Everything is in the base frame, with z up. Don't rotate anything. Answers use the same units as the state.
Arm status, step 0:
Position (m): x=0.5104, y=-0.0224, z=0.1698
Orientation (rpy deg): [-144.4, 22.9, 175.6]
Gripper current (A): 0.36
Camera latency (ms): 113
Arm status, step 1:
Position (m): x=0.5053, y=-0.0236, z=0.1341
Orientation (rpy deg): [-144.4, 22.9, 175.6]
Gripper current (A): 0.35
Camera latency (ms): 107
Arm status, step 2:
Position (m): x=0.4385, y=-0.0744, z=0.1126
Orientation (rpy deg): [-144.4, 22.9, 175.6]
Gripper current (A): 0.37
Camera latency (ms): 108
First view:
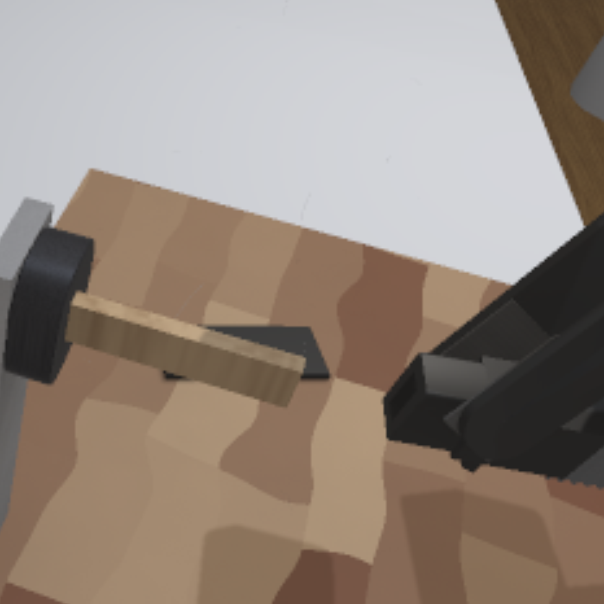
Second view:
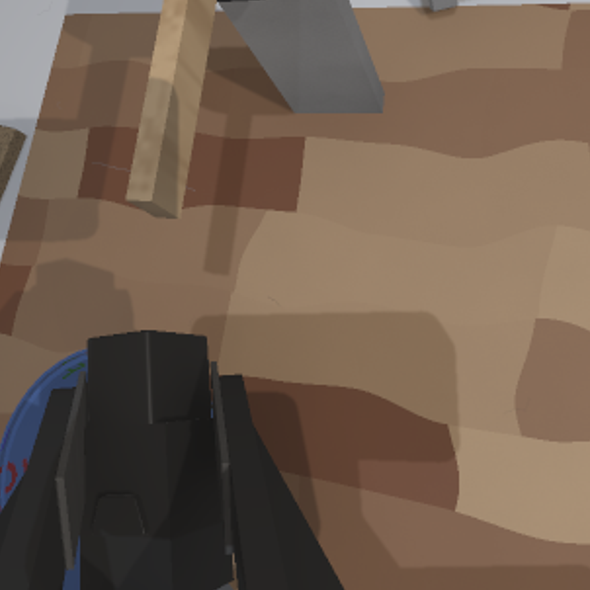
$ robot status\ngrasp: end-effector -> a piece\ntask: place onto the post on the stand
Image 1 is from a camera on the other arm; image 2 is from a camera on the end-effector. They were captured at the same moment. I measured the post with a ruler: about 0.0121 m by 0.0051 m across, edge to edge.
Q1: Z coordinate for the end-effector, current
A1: 0.1126

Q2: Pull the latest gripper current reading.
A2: 0.37 A

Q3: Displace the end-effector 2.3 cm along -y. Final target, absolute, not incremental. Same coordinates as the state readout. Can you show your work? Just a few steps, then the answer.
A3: Now at x=0.4385, y=-0.0744, z=0.1126
Move by x=0.0000, y=-0.0230, z=0.0000
x: 0.4385 + 0.0000 = 0.4385
y: -0.0744 - 0.0230 = -0.0974
z: 0.1126 + 0.0000 = 0.1126
Answer: x=0.4385, y=-0.0974, z=0.1126

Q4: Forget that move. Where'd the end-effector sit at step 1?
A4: x=0.5053, y=-0.0236, z=0.1341
